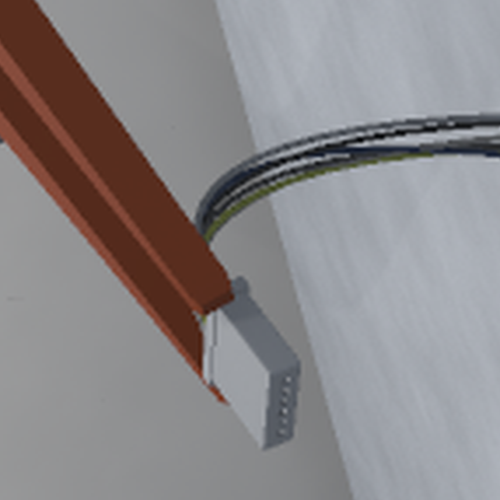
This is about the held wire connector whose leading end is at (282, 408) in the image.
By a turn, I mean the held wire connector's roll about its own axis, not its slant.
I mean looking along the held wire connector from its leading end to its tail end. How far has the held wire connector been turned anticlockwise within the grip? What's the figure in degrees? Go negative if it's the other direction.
-13
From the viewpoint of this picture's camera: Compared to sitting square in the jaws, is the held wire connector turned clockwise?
Yes
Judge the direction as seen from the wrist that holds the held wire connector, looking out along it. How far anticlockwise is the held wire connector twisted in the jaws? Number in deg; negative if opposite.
+13
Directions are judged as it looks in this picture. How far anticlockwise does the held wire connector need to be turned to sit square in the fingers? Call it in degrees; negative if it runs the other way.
+13
